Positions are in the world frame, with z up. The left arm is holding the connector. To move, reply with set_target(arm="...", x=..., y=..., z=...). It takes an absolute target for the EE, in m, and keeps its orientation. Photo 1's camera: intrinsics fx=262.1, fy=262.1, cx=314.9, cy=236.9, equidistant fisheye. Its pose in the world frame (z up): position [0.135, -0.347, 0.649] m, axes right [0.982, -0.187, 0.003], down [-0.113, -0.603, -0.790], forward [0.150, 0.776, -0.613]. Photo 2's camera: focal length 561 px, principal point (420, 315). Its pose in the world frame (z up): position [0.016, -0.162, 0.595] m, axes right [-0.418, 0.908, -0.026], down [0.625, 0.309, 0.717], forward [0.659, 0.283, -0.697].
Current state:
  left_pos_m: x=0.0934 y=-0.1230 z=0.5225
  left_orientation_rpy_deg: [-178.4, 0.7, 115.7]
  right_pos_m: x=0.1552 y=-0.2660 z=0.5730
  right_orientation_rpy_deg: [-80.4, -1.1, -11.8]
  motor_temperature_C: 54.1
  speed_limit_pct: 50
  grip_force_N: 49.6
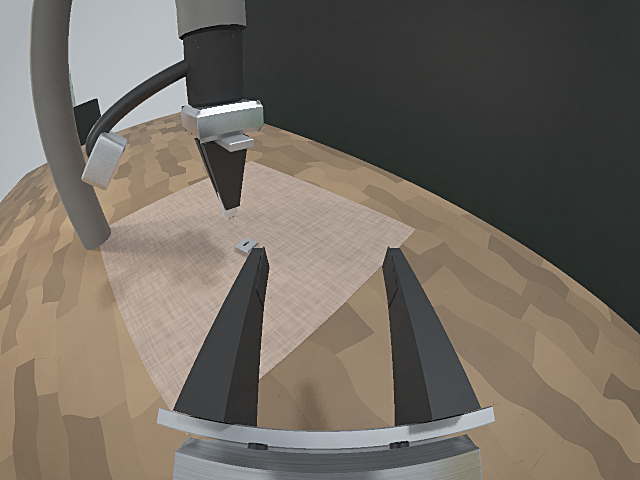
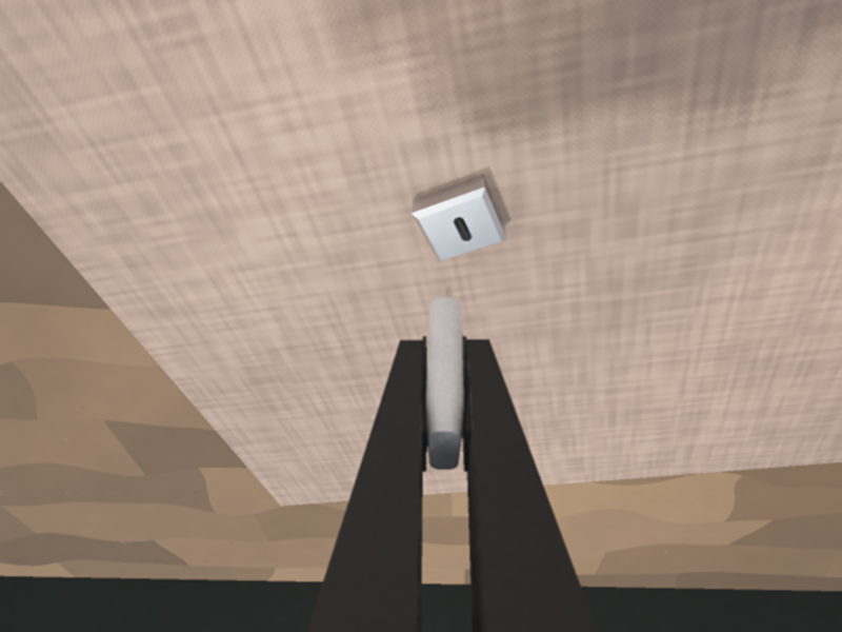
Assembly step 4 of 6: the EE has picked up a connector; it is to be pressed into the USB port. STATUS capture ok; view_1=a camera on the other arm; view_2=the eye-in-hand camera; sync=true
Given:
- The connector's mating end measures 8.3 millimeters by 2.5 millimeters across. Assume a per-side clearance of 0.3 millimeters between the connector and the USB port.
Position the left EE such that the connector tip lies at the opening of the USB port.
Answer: set_target(arm="left", x=0.1017, y=-0.1133, z=0.4820)
